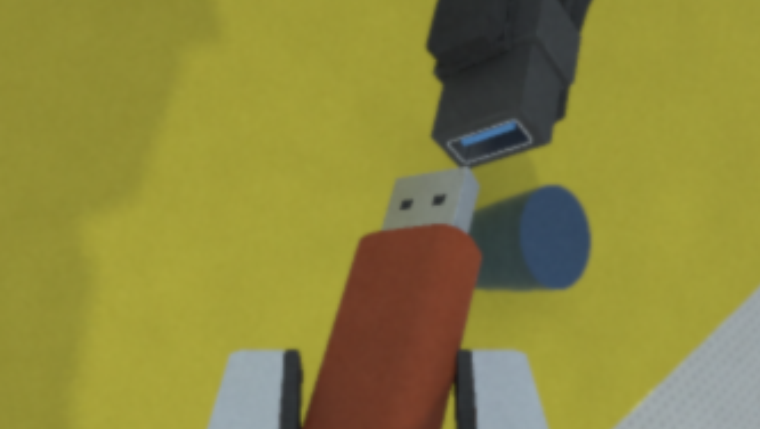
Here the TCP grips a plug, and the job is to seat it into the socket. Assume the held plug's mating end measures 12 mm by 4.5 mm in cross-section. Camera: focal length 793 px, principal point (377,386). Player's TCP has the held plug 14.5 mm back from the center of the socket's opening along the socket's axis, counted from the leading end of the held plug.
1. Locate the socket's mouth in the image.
(489,142)

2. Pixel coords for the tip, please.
(437,181)

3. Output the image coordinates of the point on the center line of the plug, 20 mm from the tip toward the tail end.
(406,295)

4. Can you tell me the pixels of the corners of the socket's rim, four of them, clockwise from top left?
(448,143), (515,120), (531,141), (465,162)

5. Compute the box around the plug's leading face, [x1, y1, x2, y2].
[395, 164, 480, 196]

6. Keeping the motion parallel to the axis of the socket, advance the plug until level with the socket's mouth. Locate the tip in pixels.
(454,104)

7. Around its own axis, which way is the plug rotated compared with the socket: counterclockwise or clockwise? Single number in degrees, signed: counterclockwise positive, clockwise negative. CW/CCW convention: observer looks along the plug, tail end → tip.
-10

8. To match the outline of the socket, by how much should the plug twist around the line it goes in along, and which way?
Anticlockwise, 10°.

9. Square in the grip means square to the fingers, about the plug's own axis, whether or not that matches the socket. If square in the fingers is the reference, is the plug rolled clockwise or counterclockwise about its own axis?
Counterclockwise

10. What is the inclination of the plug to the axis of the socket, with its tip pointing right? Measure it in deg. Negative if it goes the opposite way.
2

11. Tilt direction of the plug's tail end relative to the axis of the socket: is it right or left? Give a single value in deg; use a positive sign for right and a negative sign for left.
-2

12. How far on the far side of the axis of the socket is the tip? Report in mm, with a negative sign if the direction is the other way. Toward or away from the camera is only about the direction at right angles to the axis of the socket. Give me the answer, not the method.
-6.9

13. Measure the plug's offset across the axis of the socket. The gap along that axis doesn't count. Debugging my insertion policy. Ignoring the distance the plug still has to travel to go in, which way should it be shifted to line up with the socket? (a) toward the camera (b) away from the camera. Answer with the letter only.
b

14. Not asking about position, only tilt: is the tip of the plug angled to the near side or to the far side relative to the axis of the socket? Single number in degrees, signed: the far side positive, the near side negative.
2

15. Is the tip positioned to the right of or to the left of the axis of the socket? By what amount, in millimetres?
6.5 mm left

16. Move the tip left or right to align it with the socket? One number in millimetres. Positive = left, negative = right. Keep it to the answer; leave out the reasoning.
-6.5

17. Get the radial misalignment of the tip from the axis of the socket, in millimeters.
9.5
